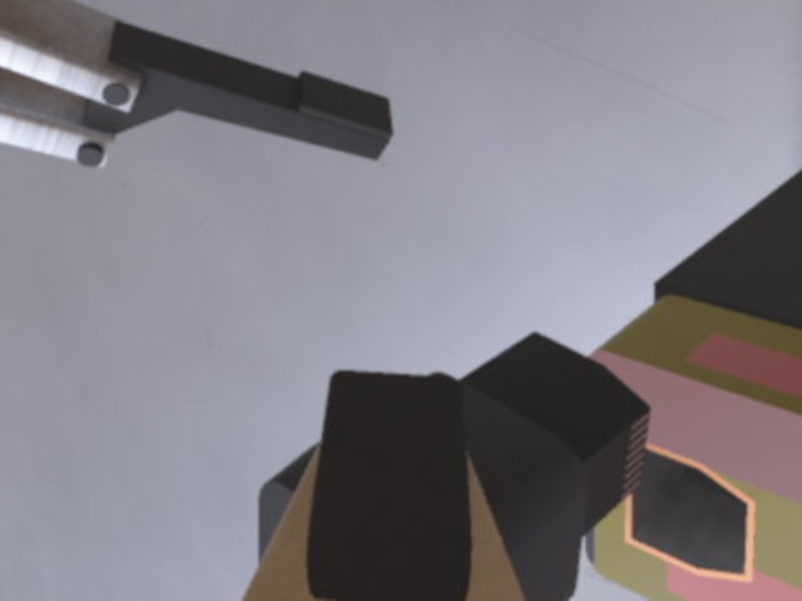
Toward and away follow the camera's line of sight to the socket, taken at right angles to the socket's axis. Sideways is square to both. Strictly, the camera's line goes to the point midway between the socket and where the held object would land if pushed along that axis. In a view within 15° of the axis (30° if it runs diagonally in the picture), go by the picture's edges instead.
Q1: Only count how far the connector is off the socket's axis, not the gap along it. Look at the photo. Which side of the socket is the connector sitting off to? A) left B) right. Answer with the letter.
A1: A

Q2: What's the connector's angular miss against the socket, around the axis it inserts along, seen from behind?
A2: 6.8 degrees clockwise

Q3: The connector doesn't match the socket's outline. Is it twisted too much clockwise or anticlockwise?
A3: clockwise

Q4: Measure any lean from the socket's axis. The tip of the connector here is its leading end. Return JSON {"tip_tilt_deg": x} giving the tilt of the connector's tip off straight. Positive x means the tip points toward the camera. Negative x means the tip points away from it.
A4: {"tip_tilt_deg": 1.8}

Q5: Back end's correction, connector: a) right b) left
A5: a

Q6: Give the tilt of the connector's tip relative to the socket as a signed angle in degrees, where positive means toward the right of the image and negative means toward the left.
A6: +2.4°

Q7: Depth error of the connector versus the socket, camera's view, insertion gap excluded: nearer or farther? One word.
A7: nearer
